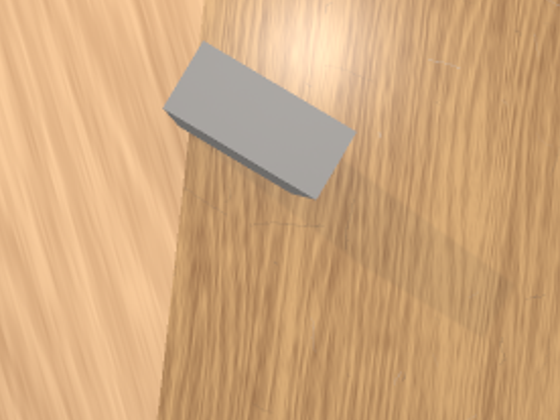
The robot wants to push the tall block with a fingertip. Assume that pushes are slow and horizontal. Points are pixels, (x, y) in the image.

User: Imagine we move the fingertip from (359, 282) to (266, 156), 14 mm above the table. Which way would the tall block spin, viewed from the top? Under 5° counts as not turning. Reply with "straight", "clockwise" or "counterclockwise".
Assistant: straight

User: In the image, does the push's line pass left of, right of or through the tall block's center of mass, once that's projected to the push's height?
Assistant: Through it

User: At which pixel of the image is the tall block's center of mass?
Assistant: (253, 128)

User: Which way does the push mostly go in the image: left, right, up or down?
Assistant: up
